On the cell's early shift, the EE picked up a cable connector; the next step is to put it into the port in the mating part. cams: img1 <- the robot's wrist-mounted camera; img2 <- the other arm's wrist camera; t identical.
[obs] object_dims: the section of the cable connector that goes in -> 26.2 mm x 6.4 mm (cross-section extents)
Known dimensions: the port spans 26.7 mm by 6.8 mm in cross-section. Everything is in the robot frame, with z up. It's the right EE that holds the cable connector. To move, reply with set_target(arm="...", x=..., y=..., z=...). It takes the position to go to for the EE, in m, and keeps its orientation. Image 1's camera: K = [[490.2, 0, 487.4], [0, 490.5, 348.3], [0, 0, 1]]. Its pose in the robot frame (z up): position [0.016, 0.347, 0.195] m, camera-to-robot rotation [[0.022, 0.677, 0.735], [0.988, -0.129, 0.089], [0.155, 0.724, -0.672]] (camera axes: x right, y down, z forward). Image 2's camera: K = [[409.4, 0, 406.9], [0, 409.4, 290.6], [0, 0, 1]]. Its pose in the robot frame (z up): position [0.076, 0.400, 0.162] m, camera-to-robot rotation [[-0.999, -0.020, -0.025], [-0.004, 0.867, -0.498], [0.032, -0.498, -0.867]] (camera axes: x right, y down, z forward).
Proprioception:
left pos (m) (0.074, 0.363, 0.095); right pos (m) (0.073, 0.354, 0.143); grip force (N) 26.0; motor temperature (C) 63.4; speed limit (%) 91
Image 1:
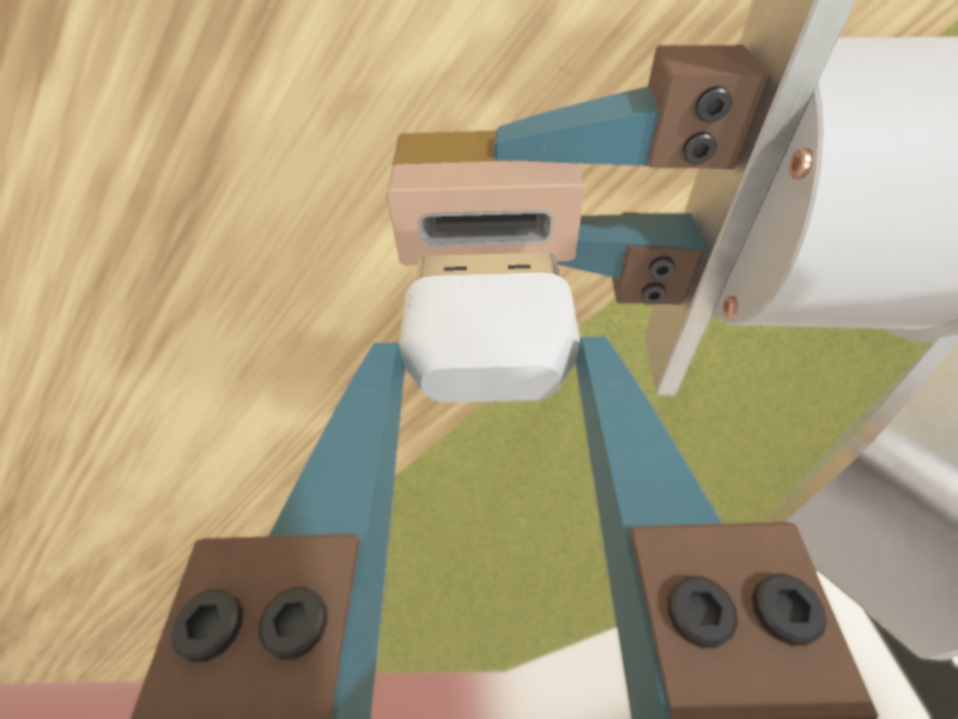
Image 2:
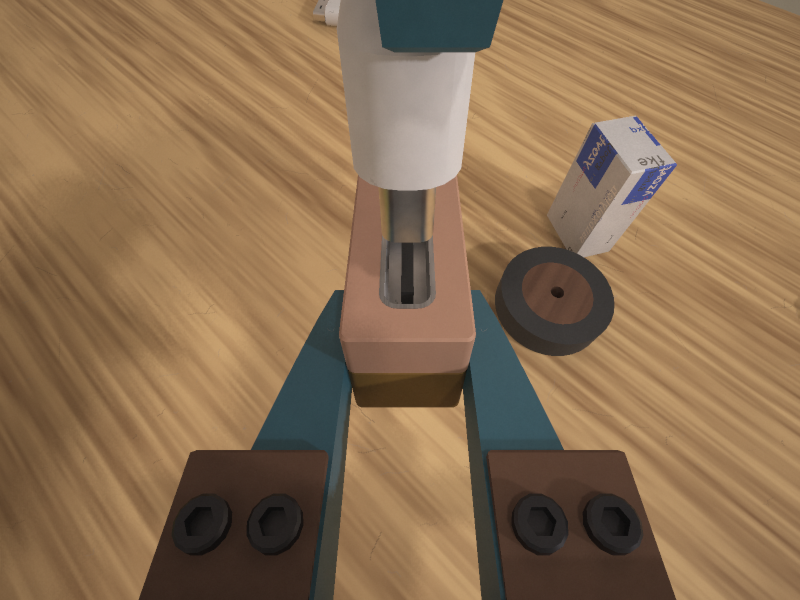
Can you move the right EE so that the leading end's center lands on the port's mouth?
set_target(arm="right", x=0.073, y=0.356, z=0.131)
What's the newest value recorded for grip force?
26.0 N
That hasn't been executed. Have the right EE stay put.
set_target(arm="right", x=0.073, y=0.354, z=0.143)
